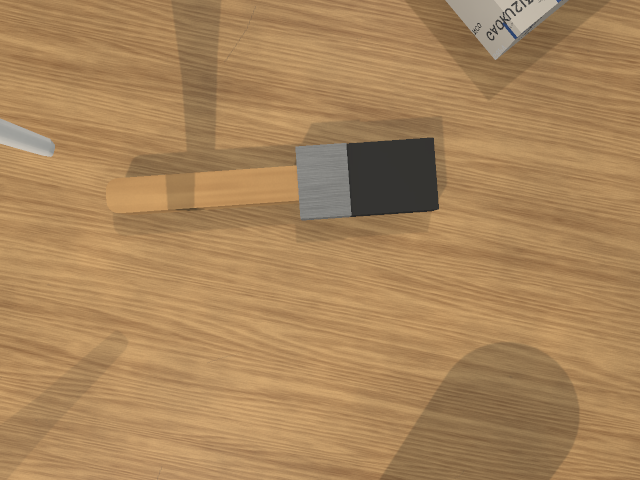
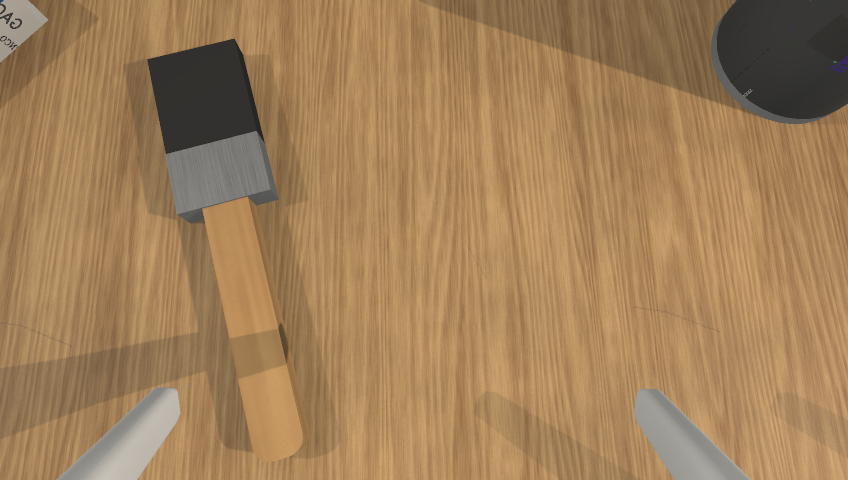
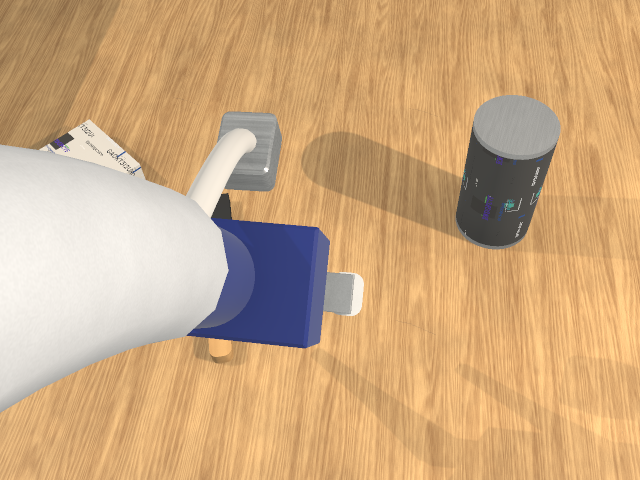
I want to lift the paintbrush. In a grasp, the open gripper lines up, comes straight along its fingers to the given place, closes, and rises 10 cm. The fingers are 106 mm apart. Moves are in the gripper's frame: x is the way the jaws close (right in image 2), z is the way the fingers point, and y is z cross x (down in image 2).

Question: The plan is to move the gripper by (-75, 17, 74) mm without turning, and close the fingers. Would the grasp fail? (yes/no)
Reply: no
